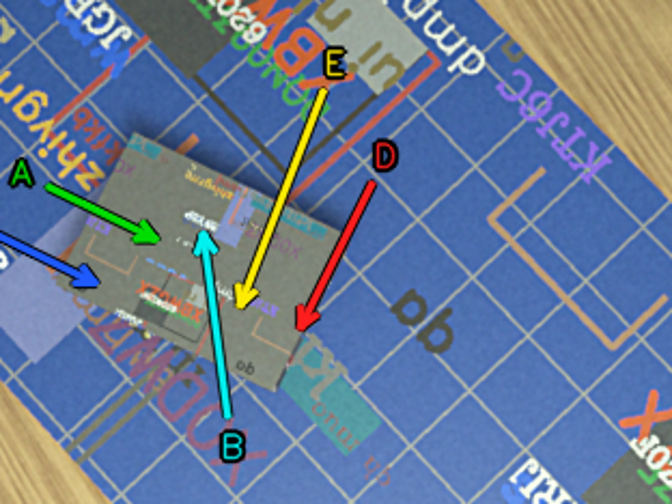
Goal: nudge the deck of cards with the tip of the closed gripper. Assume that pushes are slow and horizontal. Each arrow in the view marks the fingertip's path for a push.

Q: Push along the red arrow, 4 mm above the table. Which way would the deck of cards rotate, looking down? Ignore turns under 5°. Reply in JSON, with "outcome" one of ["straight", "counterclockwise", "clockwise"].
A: {"outcome": "clockwise"}
